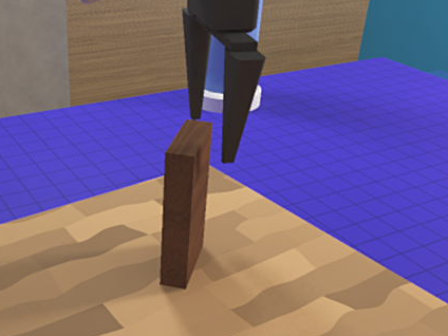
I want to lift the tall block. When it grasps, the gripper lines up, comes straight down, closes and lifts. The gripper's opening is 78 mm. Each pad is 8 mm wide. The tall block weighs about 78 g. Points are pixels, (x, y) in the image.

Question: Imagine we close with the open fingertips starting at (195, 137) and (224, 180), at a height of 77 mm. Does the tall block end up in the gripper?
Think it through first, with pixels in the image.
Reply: Way in: clear.
The fingers overlap it by 30 mm from their tips.
They only catch its edge, so the first finger pushes it aside.
Answer: No.
